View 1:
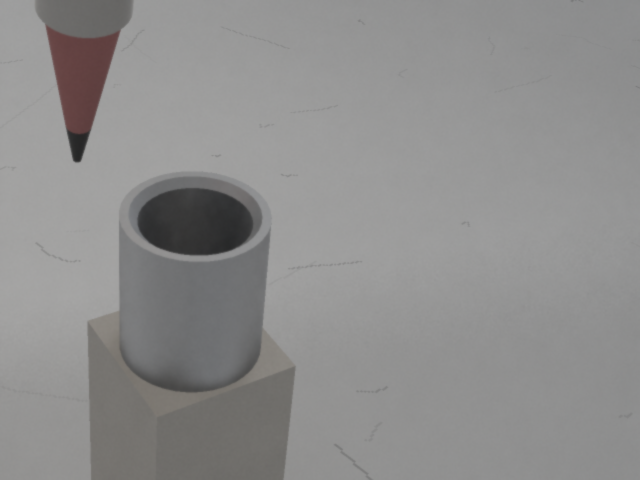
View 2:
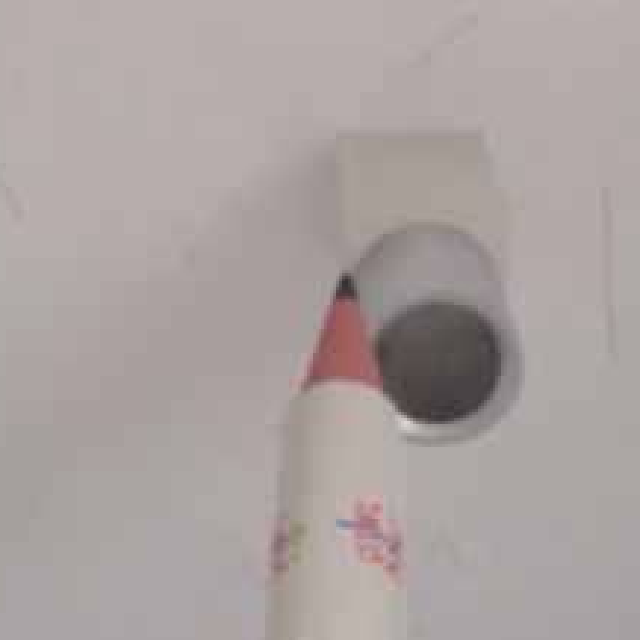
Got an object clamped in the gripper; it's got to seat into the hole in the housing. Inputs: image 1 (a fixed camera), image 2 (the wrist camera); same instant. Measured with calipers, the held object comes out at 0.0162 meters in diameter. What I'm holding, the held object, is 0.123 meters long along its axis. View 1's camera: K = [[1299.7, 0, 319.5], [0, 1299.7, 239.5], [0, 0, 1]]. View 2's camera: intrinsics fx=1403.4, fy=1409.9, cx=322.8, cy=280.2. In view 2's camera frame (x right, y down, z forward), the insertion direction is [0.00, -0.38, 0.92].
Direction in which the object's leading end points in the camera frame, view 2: [0.03, -0.56, 0.83]
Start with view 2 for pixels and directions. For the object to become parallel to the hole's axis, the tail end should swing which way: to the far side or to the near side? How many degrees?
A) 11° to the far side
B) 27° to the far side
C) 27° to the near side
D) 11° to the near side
D
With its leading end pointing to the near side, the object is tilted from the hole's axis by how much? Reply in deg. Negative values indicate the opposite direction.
11
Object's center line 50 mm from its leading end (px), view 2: (339, 499)
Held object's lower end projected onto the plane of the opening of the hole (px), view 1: (77, 181)
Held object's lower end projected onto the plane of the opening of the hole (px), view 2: (345, 264)
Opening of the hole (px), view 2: (438, 370)
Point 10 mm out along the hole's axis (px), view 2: (443, 398)
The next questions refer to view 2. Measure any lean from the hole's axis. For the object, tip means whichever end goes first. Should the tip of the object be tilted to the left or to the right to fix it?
The tip should be tilted to the left.
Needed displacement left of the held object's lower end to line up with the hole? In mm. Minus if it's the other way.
-13.0
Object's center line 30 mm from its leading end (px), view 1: (82, 35)
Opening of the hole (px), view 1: (195, 214)
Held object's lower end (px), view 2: (346, 276)
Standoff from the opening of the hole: 5.1 mm
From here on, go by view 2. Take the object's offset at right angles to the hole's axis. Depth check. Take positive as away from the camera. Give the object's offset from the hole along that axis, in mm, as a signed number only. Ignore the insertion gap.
-20.4
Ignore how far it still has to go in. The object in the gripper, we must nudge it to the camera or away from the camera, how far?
Away from the camera, 20.4 mm.
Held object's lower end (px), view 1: (77, 159)
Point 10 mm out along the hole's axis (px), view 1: (197, 169)
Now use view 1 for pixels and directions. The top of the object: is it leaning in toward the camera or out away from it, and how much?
In toward the camera, 11 degrees
